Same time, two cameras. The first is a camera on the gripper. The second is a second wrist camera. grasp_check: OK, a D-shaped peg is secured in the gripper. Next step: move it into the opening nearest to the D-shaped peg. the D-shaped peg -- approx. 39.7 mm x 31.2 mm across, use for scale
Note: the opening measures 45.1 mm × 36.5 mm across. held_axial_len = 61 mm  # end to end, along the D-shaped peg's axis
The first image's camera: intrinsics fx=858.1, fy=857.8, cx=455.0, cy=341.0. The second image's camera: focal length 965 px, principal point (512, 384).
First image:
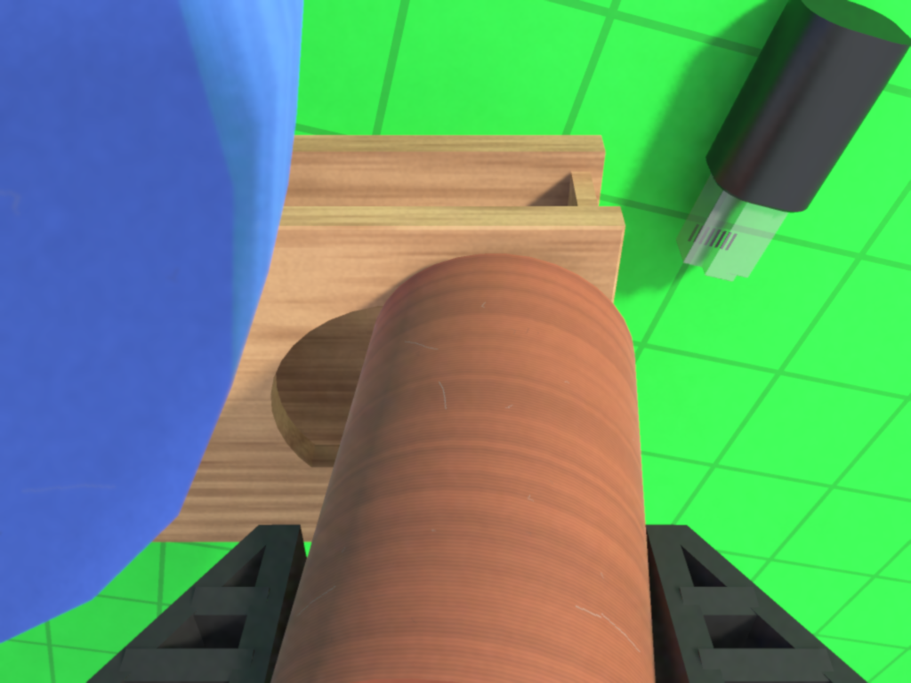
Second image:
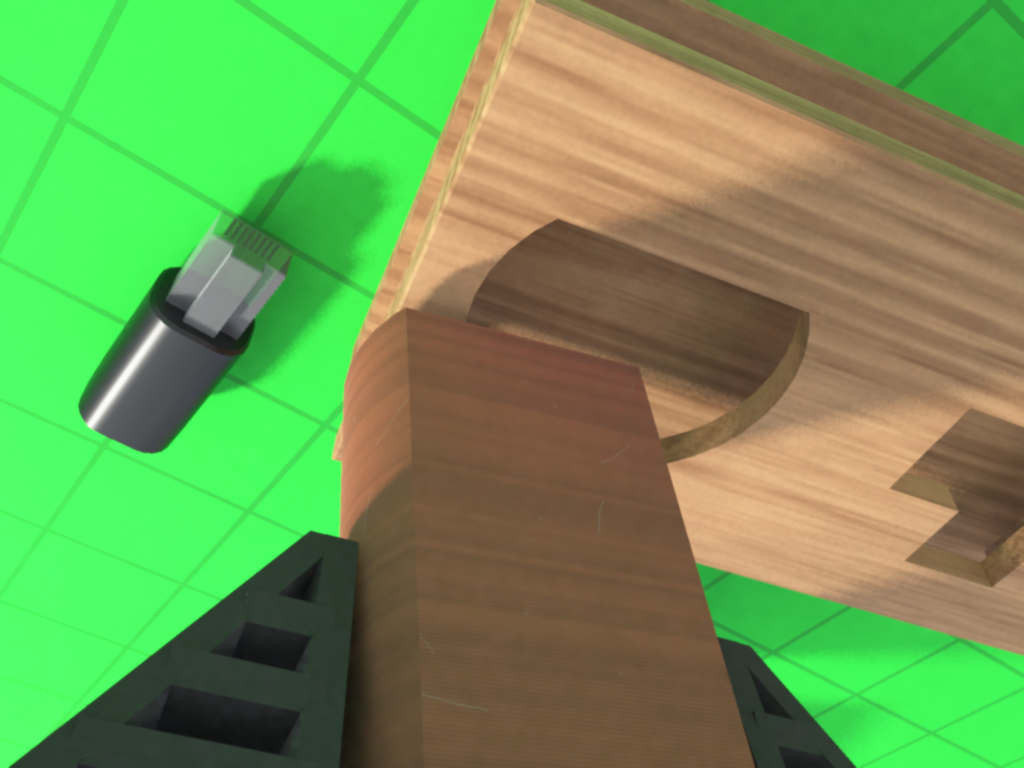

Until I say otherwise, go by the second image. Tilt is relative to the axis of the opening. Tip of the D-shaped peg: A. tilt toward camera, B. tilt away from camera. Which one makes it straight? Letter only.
B
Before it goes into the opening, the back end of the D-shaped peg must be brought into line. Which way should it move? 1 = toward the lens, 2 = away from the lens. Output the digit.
1
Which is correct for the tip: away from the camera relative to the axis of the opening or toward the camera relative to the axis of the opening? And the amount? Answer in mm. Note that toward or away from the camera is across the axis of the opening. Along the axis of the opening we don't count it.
away, 5.1 mm
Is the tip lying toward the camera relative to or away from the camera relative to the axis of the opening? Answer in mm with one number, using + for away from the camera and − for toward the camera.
5.1
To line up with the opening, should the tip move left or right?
right
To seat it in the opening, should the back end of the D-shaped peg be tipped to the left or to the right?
left
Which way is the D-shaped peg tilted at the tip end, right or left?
Left
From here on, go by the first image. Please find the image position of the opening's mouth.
(409, 411)
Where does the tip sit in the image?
(501, 361)
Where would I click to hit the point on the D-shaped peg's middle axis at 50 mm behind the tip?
(466, 671)
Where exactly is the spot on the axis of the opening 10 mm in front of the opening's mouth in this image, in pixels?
(406, 458)
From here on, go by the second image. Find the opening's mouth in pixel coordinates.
(634, 348)
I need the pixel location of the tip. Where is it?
(493, 399)
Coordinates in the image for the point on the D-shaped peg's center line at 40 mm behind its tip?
(528, 669)
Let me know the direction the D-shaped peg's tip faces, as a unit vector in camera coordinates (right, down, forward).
[-0.10, -0.69, 0.71]
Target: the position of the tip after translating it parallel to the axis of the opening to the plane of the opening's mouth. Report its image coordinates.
(493, 387)
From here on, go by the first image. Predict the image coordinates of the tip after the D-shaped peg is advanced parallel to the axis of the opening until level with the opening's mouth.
(500, 350)
